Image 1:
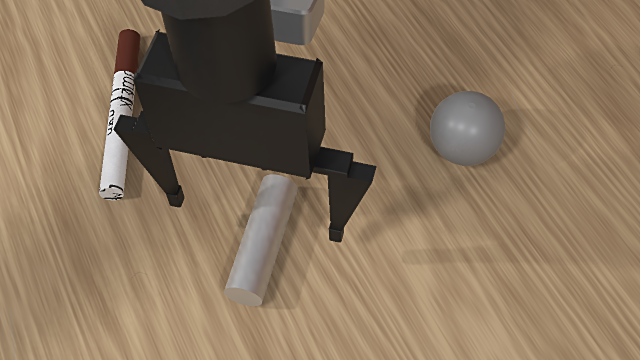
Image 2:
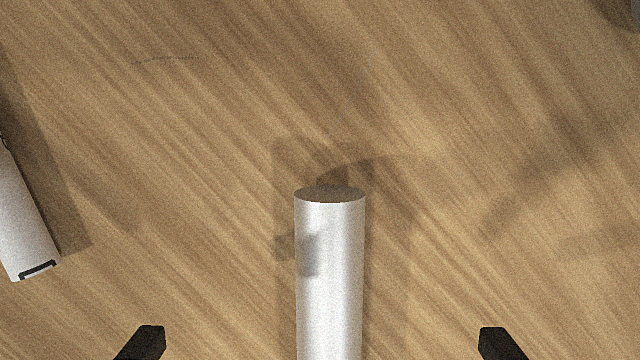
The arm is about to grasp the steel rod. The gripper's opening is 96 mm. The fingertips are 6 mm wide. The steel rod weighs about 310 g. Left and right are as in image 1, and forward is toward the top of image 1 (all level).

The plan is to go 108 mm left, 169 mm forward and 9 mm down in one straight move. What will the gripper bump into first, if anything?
Nothing
